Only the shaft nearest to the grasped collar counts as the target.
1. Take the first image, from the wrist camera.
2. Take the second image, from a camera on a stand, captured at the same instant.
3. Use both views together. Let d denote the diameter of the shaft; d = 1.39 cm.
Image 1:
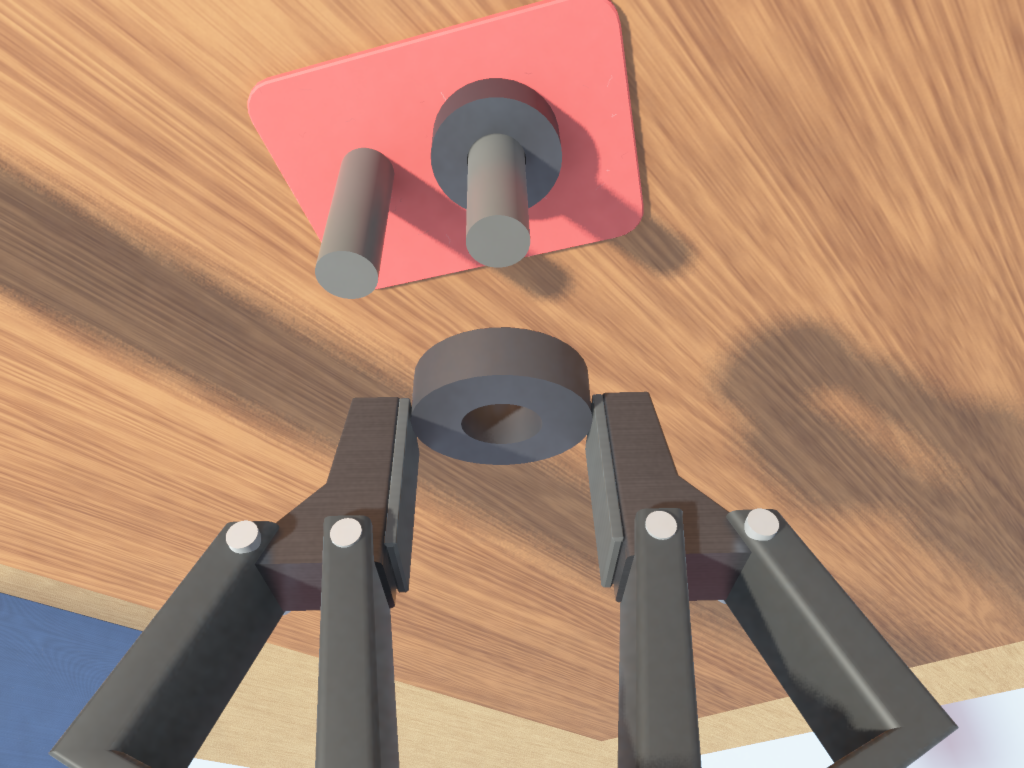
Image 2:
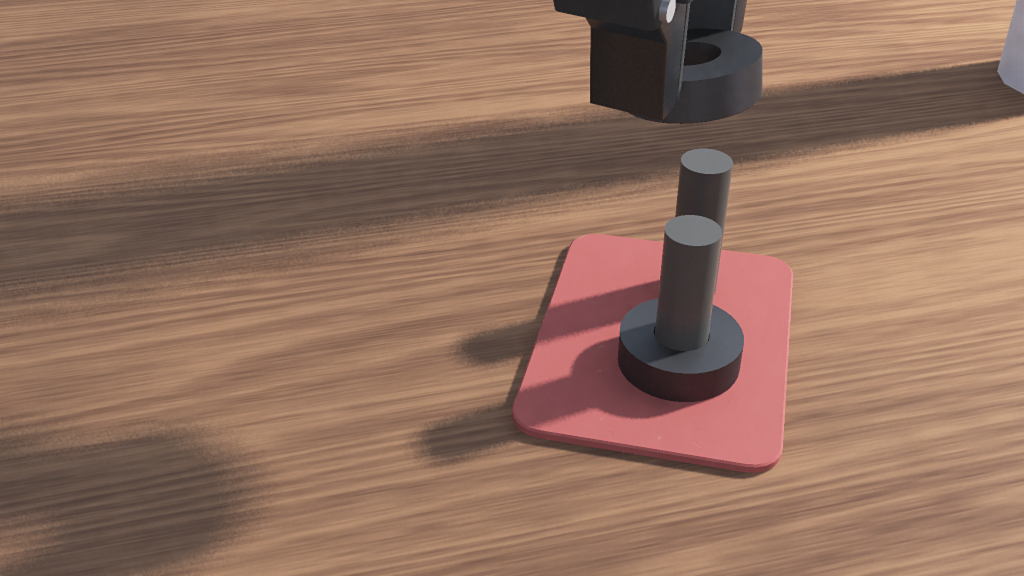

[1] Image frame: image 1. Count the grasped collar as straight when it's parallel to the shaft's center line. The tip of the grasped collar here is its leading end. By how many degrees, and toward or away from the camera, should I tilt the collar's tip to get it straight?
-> 8 degrees, away from the camera.
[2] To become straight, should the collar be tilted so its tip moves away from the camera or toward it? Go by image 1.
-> It should be tilted so its tip moves away from the camera.
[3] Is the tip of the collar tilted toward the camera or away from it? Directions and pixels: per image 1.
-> toward
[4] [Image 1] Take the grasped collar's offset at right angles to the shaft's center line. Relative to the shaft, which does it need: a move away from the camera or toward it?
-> toward
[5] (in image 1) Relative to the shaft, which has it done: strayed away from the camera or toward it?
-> away
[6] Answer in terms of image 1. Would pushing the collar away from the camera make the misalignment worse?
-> Yes
